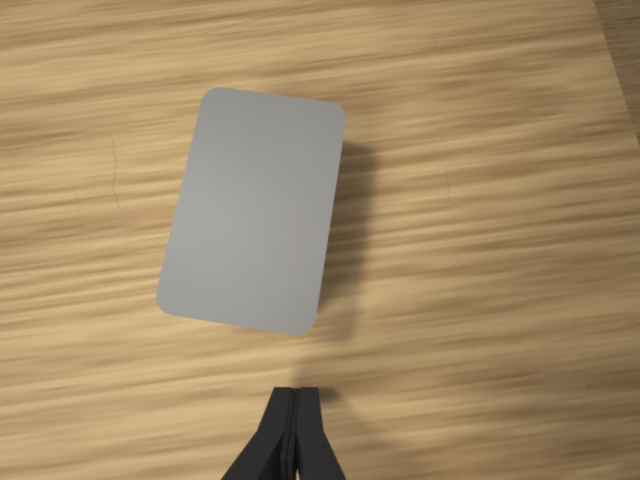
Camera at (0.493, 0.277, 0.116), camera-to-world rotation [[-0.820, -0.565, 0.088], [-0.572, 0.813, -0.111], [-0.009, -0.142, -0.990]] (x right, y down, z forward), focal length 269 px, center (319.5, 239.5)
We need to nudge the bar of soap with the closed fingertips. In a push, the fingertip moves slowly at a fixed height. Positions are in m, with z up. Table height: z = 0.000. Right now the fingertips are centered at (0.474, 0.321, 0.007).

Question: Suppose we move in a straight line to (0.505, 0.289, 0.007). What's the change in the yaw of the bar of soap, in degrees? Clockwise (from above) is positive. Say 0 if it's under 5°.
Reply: 0

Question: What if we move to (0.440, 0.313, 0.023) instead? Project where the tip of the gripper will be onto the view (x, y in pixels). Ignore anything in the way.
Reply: (395, 472)

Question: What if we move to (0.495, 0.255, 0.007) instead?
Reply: (346, 230)

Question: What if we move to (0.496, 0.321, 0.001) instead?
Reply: (254, 364)
